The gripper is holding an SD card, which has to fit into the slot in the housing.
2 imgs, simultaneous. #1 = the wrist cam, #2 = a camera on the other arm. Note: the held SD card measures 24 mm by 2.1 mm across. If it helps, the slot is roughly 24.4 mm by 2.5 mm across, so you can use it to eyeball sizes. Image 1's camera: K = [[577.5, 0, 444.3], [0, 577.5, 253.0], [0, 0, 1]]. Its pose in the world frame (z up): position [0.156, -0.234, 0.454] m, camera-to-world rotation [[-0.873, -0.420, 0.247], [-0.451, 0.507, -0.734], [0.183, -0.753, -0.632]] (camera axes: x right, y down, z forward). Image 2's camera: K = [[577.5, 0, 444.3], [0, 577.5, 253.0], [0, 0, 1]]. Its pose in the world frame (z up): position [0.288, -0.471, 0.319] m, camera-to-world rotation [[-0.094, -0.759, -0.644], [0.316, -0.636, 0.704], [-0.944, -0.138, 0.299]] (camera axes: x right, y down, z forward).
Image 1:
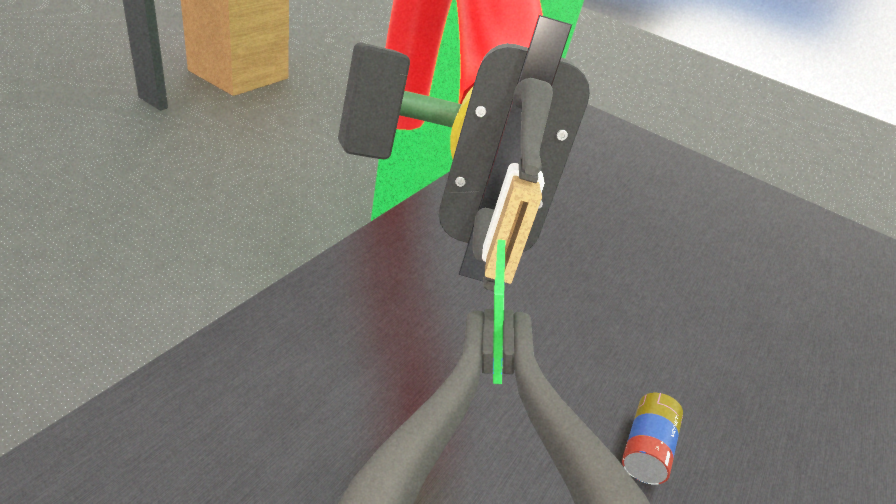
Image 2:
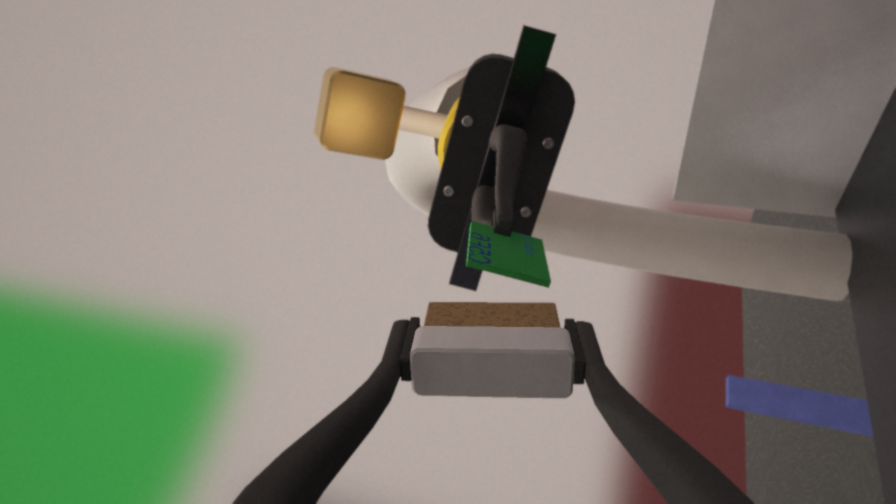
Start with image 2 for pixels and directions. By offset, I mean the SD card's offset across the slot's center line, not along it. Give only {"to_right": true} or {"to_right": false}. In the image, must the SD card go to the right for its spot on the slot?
{"to_right": false}

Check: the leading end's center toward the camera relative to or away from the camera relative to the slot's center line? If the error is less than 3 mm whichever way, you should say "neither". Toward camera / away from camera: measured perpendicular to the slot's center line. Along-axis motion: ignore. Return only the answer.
neither

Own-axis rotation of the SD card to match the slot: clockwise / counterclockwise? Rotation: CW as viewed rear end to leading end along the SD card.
Clockwise

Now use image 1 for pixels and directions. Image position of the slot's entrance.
(512, 237)

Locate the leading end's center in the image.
(500, 279)

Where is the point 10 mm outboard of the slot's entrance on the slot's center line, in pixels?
(512, 250)

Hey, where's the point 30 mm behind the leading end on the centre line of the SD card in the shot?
(498, 336)

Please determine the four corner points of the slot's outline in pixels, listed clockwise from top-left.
(520, 200), (528, 202), (504, 272), (497, 270)

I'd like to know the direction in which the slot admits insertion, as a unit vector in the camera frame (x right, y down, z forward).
[0.10, -0.40, 0.91]

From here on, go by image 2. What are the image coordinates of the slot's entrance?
(491, 318)

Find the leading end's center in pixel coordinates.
(508, 274)

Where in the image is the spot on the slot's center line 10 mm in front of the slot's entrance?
(491, 299)

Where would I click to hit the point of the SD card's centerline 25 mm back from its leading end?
(506, 240)

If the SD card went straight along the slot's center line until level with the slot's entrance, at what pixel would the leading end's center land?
(511, 311)

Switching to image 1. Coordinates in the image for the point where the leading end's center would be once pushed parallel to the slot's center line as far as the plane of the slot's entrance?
(501, 249)
